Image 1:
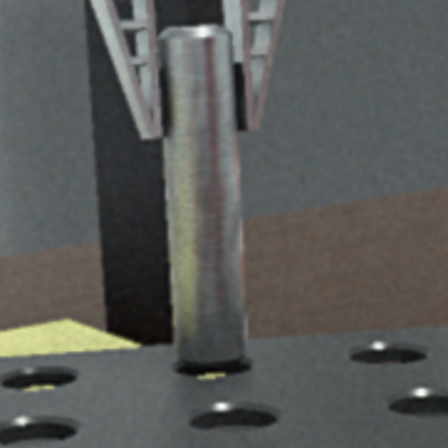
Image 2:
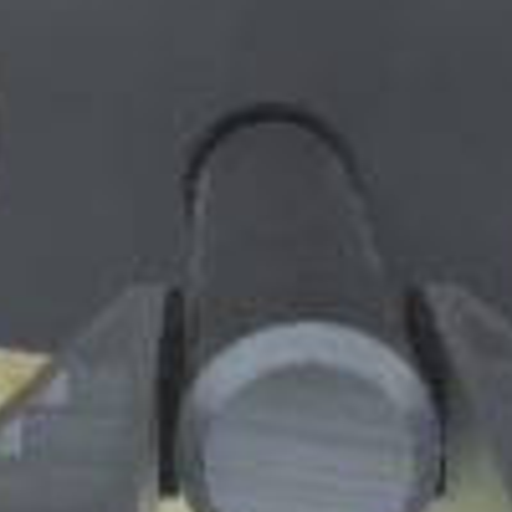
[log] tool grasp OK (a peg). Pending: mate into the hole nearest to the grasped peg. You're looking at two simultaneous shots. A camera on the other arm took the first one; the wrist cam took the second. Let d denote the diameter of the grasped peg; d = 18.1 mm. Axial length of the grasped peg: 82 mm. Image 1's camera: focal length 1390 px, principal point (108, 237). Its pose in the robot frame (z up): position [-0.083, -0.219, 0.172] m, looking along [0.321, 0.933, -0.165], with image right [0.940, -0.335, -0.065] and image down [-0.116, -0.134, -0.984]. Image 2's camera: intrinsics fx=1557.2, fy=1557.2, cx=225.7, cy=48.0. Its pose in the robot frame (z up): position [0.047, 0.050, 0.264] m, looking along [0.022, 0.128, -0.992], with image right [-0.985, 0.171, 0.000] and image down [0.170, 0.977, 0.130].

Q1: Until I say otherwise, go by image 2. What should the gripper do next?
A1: It's lined up and straight, so push it straight in.
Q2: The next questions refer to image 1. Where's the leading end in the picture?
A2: (212, 360)
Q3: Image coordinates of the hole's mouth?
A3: (213, 365)
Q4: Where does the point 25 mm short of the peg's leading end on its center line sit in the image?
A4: (207, 261)
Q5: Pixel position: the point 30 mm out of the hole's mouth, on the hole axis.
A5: (207, 246)
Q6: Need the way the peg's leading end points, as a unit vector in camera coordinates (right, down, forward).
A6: [0.06, 0.98, 0.17]
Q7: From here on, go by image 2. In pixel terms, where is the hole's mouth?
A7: (271, 190)
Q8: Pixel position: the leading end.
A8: (272, 193)
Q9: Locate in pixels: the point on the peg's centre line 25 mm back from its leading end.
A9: (280, 246)
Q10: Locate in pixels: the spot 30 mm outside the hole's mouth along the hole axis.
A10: (279, 255)
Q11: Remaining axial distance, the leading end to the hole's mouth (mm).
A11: 1.3 mm
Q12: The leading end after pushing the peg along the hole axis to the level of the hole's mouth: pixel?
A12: (272, 190)
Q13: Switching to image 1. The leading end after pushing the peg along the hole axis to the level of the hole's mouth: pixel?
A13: (212, 365)
